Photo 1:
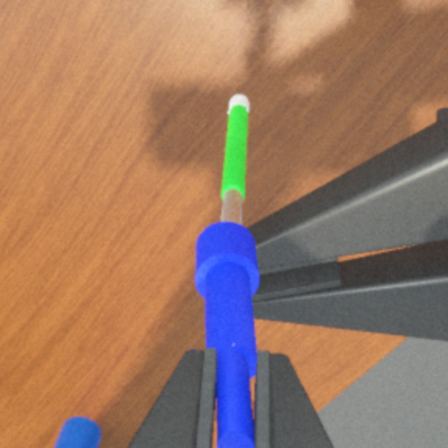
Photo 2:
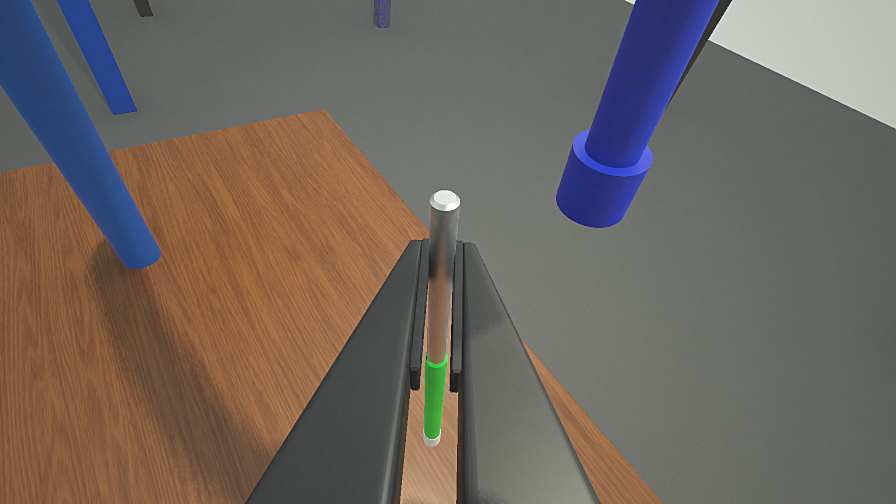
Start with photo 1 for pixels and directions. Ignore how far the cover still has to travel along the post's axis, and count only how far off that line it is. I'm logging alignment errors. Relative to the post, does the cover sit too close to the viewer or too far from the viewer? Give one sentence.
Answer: It sits too close to the viewer.

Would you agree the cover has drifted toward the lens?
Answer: Yes

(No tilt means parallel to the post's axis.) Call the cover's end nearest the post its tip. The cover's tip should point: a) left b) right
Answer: b
